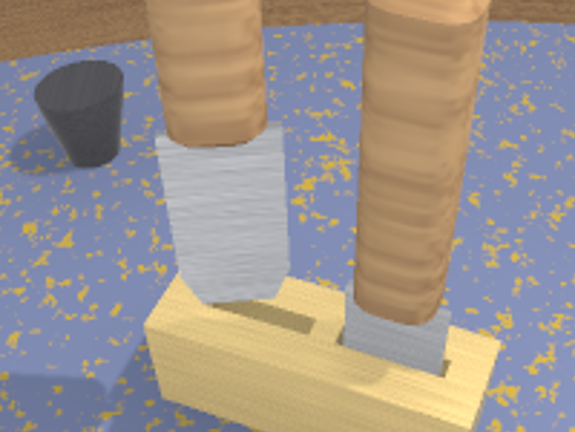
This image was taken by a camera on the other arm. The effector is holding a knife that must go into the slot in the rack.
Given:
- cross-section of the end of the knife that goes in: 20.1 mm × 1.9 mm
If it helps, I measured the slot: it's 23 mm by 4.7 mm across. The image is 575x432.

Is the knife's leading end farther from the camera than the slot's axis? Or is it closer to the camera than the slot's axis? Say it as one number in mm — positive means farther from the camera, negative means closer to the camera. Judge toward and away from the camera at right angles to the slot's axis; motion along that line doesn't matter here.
-6.8
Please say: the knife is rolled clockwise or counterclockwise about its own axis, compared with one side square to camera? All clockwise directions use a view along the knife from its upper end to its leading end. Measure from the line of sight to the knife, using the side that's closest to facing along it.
clockwise
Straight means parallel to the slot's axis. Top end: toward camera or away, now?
away
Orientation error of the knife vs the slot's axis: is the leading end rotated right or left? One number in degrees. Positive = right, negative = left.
0
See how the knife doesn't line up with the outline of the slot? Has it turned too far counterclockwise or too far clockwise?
counterclockwise
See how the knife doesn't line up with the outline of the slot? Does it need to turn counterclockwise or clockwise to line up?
clockwise
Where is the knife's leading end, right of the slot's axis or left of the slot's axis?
left
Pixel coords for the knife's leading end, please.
(238, 299)
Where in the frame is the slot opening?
(260, 311)
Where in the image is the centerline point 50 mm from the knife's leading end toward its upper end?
(211, 73)
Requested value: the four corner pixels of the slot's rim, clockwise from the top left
(215, 289), (316, 318), (308, 335), (205, 305)
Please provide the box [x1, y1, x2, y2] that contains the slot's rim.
[205, 289, 316, 335]
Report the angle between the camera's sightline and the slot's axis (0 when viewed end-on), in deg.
41°
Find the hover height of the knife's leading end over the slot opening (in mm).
12.0 mm
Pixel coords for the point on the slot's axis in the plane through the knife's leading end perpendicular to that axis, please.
(257, 271)
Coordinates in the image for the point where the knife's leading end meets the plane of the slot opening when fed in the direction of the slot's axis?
(243, 338)
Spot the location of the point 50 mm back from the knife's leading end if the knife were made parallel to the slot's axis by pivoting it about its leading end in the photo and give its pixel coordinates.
(214, 80)
